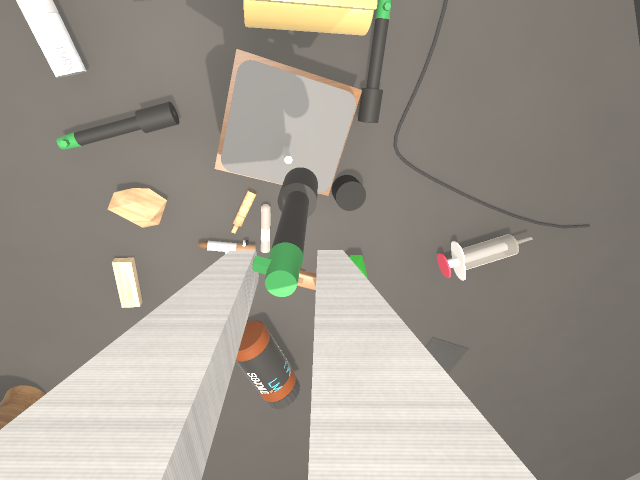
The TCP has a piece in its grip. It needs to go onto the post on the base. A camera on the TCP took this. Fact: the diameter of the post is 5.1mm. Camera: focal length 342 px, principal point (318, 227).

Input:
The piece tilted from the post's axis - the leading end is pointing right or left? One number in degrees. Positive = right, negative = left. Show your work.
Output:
Leading end at (300, 183)
50 mm back along its center line: (291, 229)
If it were straight, that would be at (316, 228)
The difference has a component of 24.3 px left
At about 2.94 px/mm, that's 24.3 / 2.94 = 8.3 mm
Its tail end leans asin(8.3 / 50) = 10° that way, so its leading end points right
Final answer: +10
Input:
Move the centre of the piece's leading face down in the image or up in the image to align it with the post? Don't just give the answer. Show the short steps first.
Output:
Leading end at (300, 183), post at (288, 160)
Gap along the axis ≈ 56.3 mm
Pushed straight on, it lands at (291, 156)
Its miss has a component of 3.9 px up in the image
Scale that way ≈ 1.6 px/mm
Offset = 3.9 / 1.6 = 2.4 mm
Final answer: down
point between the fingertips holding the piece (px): (287, 263)
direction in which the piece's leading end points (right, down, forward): [0.02, -0.43, 0.90]
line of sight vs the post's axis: 14°
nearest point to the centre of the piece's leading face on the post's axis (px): (296, 189)
